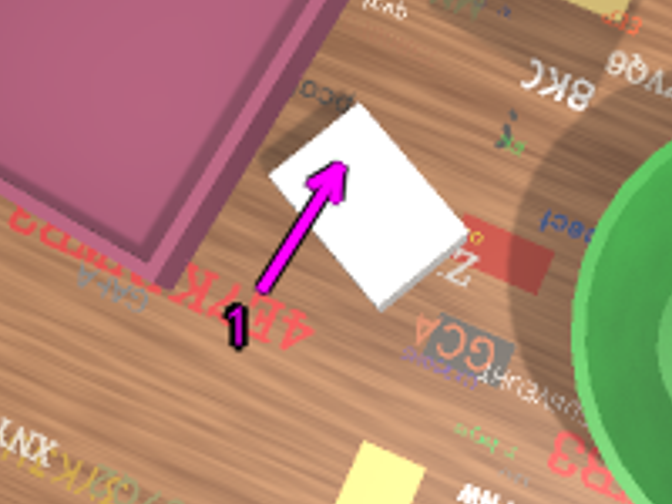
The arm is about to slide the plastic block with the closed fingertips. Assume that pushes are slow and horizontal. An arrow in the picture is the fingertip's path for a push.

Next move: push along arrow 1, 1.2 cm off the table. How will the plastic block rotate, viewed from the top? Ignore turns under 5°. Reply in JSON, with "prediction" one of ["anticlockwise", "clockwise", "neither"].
{"prediction": "clockwise"}
